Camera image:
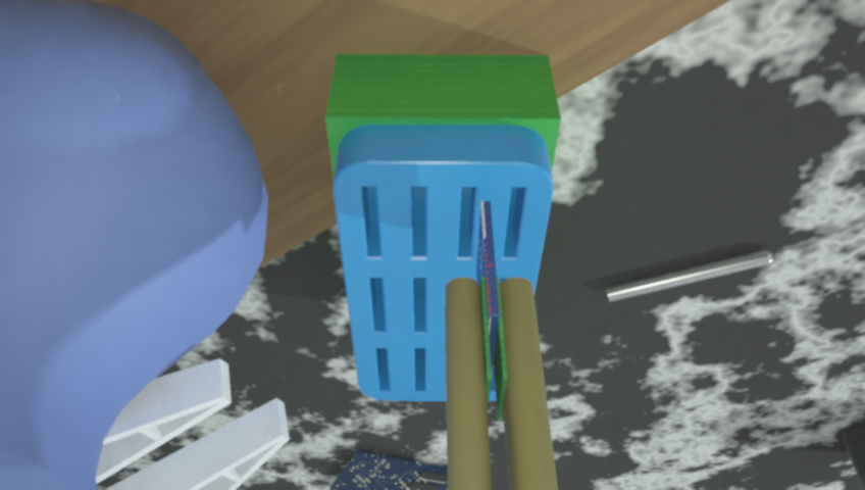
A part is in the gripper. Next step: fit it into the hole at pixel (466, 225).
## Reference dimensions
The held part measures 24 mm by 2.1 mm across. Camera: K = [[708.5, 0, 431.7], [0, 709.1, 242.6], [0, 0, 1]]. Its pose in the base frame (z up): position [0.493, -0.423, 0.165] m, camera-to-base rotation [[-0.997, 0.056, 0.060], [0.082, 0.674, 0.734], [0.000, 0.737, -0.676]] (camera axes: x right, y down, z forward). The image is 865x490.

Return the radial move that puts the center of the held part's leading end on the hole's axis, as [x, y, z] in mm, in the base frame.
[3.8, 5.1, 0.0]

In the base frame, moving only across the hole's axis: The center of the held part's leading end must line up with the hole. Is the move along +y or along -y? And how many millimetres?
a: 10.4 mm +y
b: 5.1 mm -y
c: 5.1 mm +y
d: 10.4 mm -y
c

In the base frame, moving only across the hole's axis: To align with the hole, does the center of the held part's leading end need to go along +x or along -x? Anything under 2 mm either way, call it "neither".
+x

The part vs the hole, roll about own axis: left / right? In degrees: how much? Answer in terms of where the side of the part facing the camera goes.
0°

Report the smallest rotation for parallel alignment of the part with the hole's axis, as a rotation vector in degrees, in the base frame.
[0, 0, 0]

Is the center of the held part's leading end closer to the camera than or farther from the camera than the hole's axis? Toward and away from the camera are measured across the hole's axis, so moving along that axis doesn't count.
Closer

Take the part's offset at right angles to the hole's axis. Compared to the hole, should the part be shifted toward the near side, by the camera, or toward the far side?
Toward the far side, 5.1 mm.

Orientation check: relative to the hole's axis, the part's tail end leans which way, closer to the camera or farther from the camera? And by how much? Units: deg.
0°
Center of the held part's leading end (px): [482, 237]
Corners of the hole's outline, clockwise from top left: [461, 188], [476, 188], [470, 258], [457, 258]
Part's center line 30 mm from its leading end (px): [489, 342]
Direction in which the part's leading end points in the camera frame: [0.00, -0.74, 0.68]
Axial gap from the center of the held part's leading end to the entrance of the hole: 9.1 mm
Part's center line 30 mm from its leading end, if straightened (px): [490, 342]
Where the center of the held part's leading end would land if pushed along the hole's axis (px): [481, 209]
